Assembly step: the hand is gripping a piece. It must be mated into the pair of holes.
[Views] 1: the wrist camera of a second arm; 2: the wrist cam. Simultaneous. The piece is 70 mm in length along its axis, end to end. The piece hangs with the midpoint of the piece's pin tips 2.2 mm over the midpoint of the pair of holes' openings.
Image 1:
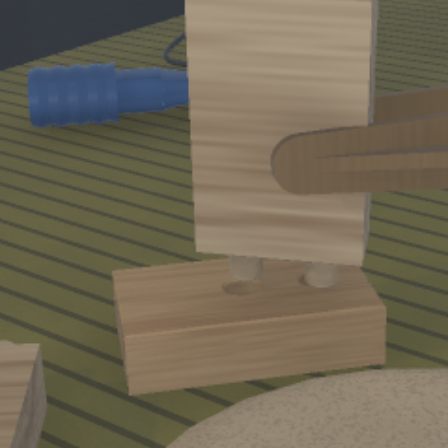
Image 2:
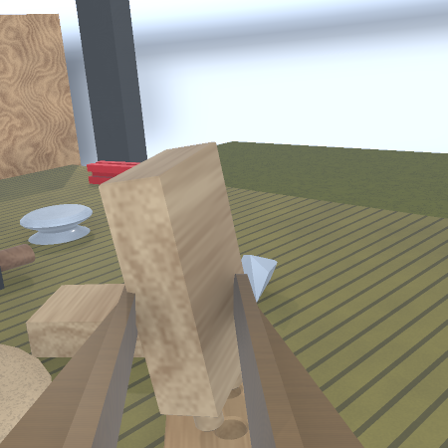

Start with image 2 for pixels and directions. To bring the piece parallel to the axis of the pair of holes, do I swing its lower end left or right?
Left
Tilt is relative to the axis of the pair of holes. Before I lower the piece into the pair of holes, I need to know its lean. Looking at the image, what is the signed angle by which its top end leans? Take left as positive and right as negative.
7°
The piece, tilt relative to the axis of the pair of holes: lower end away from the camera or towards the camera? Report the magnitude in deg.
0°
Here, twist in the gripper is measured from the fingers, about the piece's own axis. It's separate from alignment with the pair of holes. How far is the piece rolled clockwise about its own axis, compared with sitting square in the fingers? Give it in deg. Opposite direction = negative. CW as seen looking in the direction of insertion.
+21
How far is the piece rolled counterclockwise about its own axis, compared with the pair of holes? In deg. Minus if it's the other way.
-21
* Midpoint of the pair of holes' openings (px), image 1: (279, 281)
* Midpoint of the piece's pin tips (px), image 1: (283, 277)
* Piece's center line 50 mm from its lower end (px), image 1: (283, 76)
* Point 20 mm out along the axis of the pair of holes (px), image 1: (277, 202)
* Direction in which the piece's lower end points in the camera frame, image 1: [0.02, 0.87, 0.49]
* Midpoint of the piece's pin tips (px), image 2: (220, 402)
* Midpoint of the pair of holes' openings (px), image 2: (228, 407)
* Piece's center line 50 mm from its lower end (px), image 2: (180, 236)
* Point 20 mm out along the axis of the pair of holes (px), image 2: (222, 343)
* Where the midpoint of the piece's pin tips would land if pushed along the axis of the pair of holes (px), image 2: (221, 409)
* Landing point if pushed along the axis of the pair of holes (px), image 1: (284, 285)
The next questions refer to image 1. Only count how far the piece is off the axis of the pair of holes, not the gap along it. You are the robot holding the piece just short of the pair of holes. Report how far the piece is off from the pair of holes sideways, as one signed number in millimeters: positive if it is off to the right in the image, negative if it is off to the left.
+1.0 mm
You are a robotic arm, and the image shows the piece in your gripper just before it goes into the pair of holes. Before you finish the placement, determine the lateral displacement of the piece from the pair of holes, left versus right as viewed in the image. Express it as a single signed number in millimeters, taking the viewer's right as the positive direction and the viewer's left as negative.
+1.0 mm
